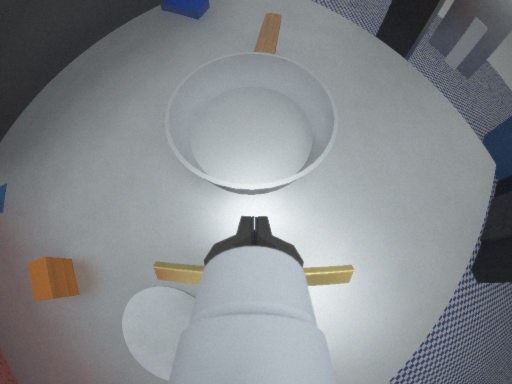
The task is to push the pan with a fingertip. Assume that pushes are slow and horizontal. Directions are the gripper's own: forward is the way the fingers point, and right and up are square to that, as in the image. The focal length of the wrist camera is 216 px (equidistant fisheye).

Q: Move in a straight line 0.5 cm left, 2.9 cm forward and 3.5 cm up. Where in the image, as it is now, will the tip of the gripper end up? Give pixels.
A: (249, 173)

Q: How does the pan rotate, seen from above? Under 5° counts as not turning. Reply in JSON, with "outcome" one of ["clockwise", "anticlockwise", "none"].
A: {"outcome": "none"}

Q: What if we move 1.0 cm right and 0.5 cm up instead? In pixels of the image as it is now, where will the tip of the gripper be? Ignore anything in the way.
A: (266, 219)
